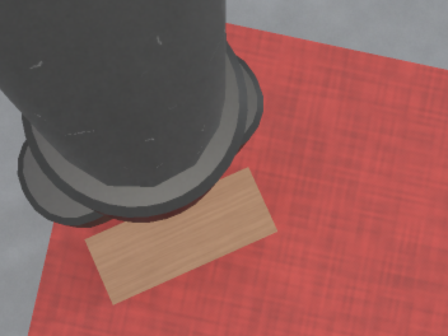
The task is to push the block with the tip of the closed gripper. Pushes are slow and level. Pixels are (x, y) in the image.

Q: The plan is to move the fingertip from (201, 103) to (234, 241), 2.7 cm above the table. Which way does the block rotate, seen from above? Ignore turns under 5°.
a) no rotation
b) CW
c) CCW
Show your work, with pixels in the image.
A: In the image, it goes mostly down.
The center of mass is at (180, 235).
The push's line passes right of the center of mass.
Pushing down, right of the center of mass, turns it clockwise.
Answer: b
